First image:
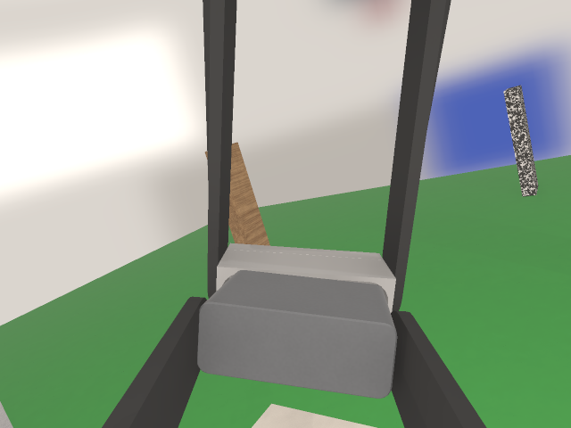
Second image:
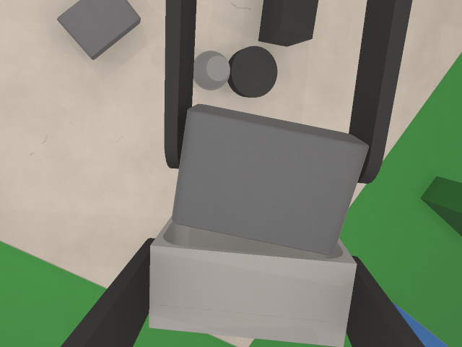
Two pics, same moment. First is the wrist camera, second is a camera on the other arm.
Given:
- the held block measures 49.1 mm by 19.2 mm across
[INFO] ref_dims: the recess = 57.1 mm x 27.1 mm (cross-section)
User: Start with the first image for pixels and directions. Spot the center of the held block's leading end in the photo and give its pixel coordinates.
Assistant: [305, 305]

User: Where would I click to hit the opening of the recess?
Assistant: [303, 314]

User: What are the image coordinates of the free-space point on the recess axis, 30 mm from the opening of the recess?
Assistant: [304, 365]

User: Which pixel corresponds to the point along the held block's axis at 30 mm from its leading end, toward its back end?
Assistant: [293, 344]

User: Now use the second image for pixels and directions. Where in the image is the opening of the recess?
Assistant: [251, 234]

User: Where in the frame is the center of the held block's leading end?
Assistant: [252, 225]

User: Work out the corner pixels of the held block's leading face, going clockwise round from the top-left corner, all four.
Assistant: [183, 198], [322, 227], [336, 257], [168, 223]

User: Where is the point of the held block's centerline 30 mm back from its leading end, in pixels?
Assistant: [274, 132]

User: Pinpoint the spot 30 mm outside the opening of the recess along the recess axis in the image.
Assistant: [259, 146]

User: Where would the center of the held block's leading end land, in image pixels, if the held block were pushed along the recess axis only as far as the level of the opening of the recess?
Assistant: [251, 241]

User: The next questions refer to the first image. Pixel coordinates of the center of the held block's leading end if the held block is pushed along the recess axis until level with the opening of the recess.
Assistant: [305, 297]

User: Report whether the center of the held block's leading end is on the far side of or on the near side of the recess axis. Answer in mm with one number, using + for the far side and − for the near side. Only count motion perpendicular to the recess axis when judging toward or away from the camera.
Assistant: -6.1

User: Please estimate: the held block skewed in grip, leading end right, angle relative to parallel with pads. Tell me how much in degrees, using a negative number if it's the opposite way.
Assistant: 7

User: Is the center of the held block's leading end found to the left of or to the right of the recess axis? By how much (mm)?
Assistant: Right, 1.0 mm

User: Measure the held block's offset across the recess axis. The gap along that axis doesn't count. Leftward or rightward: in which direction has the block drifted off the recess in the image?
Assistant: Rightward

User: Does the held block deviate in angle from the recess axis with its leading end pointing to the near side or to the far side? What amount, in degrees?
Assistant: Far side, 6°

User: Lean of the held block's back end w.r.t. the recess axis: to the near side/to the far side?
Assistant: Near side

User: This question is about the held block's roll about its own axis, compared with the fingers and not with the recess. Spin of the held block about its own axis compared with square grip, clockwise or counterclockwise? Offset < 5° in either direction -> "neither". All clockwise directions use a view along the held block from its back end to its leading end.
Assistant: neither

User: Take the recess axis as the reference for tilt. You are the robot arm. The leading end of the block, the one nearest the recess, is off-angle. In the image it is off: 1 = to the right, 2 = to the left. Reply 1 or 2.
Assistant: 1

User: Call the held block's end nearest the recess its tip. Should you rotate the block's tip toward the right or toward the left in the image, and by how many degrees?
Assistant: Toward the left, 7°
